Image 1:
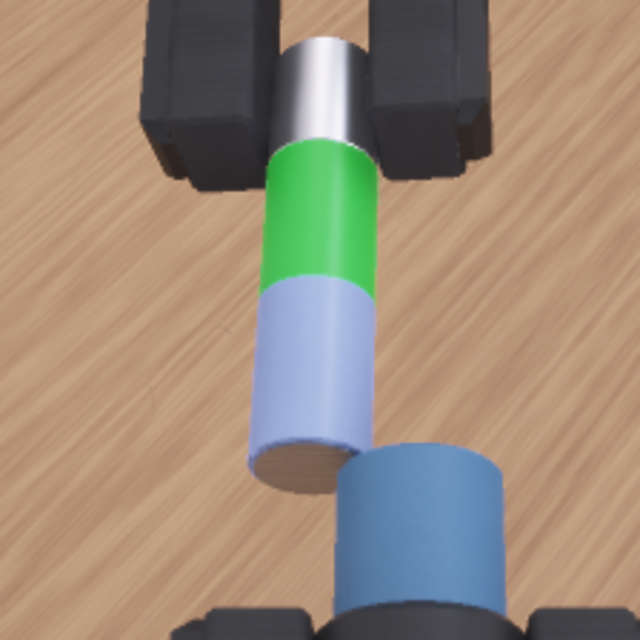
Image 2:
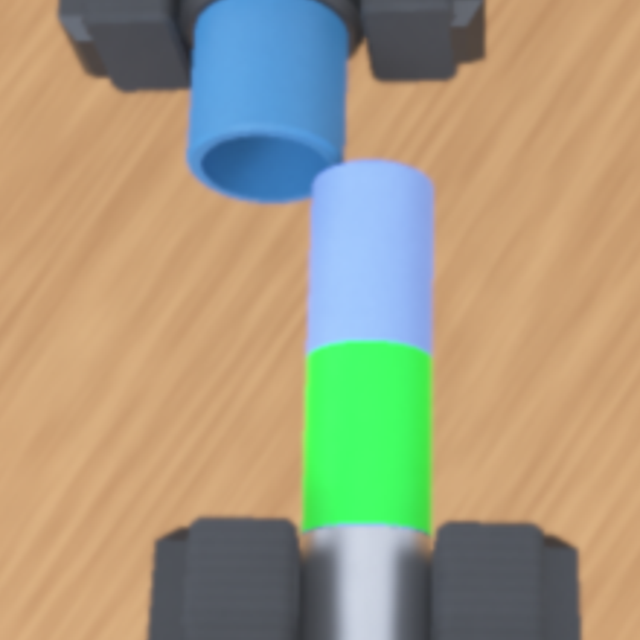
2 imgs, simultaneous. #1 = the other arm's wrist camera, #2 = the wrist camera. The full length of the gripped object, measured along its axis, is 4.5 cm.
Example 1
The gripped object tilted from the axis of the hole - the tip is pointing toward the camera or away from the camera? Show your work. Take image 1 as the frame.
Tip at (309, 470)
30 mm back along its center line: (322, 186)
If it were straight, that would be at (320, 175)
The difference has a component of 10.2 px away from the camera
At about 6.31 px/mm, that's 10.2 / 6.31 = 1.6 mm
Its tail end leans asin(1.6 / 30) = 3° that way, so its tip points toward the camera
Final answer: toward
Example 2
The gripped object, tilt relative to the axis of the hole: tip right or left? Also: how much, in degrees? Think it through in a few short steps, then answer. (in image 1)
Tip at (309, 470)
30 mm back along its center line: (322, 186)
If it were straight, that would be at (320, 175)
The difference has a component of 2.0 px right
At about 10.72 px/mm, that's 2.0 / 10.72 = 0.2 mm
Its tail end leans asin(0.2 / 30) = 0° that way
Final answer: 0°
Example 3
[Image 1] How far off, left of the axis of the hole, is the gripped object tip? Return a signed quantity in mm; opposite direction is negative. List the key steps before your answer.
Tip at (309, 470), hole at (419, 475)
Gap along the axis ≈ 1.1 mm
Pushed straight in, it lands at (309, 482)
Its miss has a component of 110.6 px left
Scale that way ≈ 11.99 px/mm
Offset = 110.6 / 11.99 = 9.2 mm
Final answer: 9.2
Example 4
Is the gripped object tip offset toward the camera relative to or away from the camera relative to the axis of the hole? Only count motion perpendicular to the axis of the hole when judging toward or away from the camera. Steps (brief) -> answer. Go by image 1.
Image 1: tip at (309, 470), hole at (419, 475)
Image 2: tip at (372, 184), hole at (265, 168)
Let g be the gap along the axis, d the offset away from image 1's camera, and s the offset to the right in image 1
s ≈ -9.2 mm
In image 1 it looks 0.4 mm out along the axis: 0.92 g - 0.4 d - 0.02 s = 0.4
In image 2 it looks 0.8 mm out along the axis: 0.87 g + 0.47 d + 0.11 s = 0.8
Solving: g = 1.1 mm, d = 1.9 mm
Final answer: away
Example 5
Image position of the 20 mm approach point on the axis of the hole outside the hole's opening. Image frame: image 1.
(419, 269)
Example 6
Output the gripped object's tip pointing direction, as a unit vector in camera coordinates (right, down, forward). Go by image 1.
[0.00, 0.89, -0.47]
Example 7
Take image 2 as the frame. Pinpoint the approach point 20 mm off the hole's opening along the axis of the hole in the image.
(254, 383)
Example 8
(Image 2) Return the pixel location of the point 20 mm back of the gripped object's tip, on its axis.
(368, 403)
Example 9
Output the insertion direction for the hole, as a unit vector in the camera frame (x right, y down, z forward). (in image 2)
[0.02, -0.93, 0.36]
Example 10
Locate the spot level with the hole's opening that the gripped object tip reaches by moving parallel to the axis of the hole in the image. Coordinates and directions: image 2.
(373, 173)
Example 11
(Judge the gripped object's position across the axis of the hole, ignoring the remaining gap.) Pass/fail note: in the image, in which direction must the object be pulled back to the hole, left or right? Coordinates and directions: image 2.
Left
